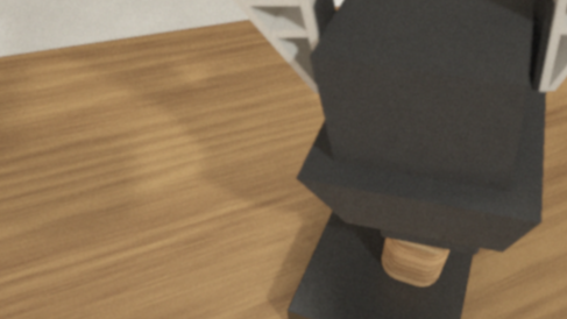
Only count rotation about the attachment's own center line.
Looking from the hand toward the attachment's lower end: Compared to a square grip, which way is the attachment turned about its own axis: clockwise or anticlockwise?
clockwise

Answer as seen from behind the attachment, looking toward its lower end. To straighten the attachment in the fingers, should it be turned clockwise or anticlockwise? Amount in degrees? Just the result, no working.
anticlockwise, 12 degrees

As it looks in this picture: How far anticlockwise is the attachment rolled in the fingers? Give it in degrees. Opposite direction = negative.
-12
